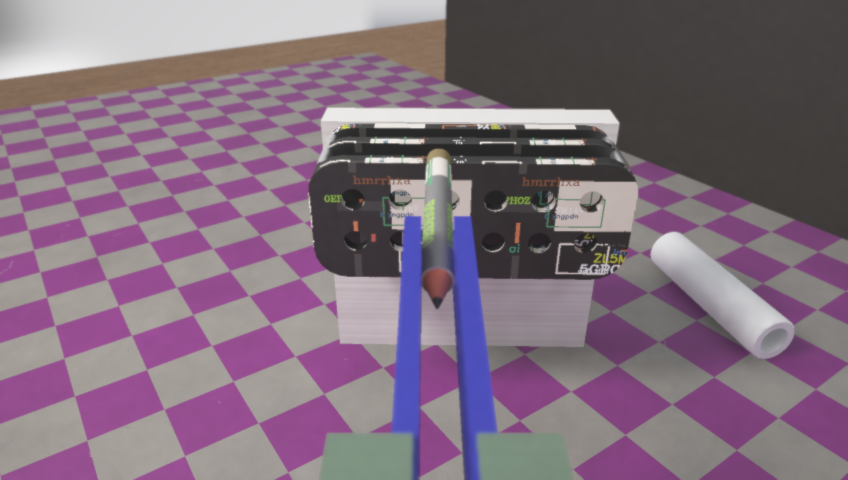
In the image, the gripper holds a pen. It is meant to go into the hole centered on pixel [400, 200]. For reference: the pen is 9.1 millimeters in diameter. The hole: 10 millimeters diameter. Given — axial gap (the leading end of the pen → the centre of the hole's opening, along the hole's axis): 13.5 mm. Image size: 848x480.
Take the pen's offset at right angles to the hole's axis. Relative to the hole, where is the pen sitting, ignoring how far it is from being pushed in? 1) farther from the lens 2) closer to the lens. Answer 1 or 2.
2
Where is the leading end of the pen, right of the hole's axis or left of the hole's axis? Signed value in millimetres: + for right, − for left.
14.2
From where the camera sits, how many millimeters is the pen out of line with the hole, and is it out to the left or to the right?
14.2 mm, to the right
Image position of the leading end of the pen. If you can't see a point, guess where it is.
(438, 158)
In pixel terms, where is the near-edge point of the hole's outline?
(400, 189)
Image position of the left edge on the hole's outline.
(388, 199)
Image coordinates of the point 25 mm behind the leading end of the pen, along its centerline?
(438, 186)
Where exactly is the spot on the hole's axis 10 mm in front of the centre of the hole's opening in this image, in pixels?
(398, 211)
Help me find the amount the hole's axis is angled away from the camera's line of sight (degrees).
27
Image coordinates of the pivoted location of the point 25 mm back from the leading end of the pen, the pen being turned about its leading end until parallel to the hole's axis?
(438, 186)
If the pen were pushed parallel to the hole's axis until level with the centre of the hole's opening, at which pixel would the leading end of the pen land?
(438, 145)
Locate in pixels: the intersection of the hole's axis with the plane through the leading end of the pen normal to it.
(398, 215)
